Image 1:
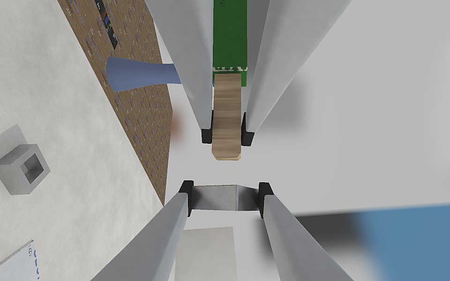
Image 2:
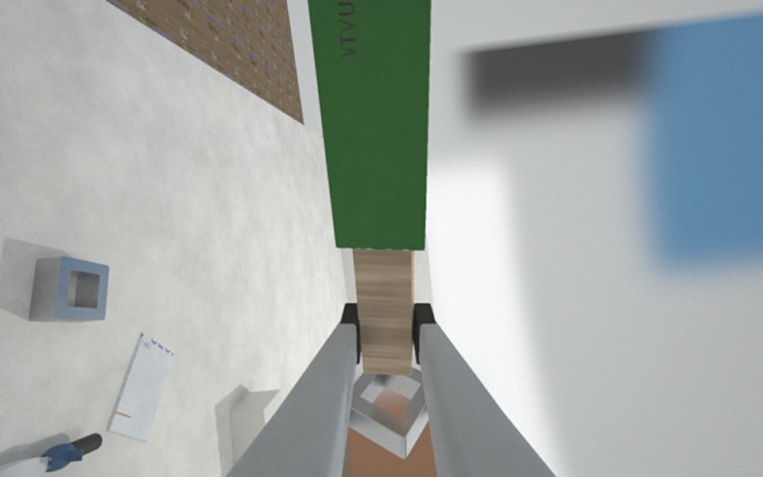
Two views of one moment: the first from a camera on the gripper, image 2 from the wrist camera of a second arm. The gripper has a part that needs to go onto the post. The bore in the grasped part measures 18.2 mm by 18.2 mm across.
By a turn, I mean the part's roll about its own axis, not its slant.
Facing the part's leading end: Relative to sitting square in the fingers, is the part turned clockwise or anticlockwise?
Clockwise

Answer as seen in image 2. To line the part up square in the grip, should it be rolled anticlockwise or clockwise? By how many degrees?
30° anticlockwise

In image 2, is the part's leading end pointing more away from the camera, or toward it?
Toward

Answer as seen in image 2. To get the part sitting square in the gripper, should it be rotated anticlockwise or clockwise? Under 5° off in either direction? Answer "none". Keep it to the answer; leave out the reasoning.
Anticlockwise

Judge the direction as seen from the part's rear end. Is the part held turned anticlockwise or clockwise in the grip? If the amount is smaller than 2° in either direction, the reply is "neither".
Anticlockwise
